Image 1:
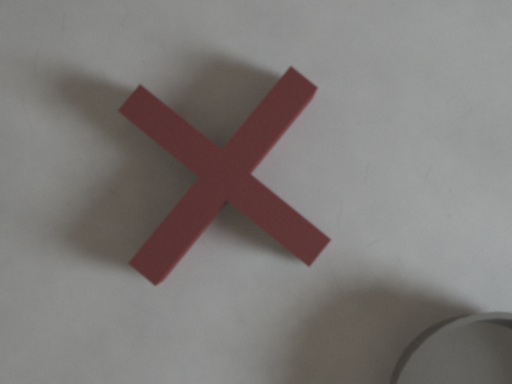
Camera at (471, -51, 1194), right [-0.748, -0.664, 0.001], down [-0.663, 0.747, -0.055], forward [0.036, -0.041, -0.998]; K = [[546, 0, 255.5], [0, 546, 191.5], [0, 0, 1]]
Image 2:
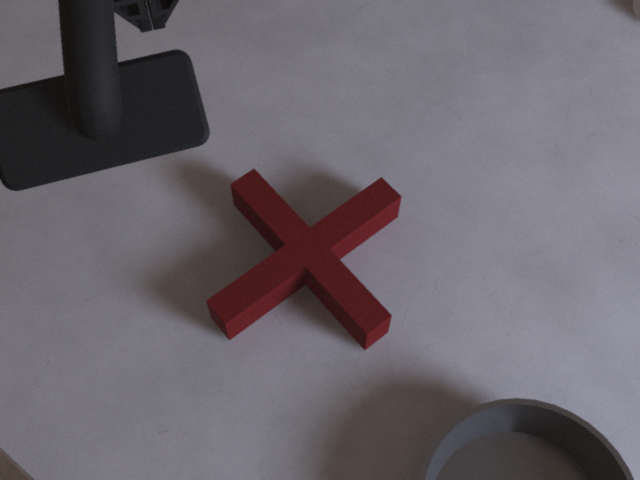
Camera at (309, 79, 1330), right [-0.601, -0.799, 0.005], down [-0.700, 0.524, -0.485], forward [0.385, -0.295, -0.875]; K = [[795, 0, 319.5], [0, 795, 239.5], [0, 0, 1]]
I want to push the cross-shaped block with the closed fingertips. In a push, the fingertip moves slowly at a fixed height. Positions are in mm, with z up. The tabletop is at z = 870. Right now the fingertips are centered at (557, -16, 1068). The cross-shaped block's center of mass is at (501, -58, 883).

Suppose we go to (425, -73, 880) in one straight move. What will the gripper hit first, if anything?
The cross-shaped block
